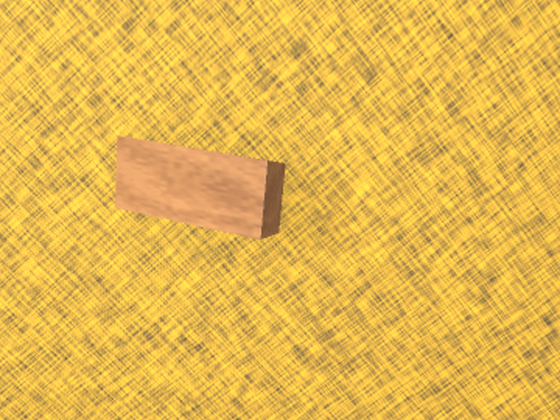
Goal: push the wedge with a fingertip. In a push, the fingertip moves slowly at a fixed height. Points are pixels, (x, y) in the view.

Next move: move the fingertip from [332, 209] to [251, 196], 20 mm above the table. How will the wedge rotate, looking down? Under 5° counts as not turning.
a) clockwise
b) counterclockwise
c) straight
c
